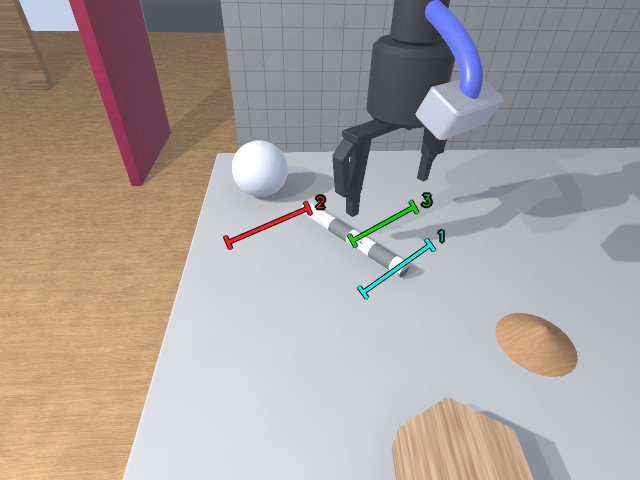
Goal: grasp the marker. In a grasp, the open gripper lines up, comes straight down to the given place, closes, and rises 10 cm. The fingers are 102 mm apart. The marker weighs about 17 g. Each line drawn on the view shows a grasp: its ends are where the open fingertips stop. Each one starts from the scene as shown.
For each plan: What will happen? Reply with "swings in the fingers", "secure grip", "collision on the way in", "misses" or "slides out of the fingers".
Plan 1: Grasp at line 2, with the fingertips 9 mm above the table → collision on the way in
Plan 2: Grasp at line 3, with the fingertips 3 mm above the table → collision on the way in
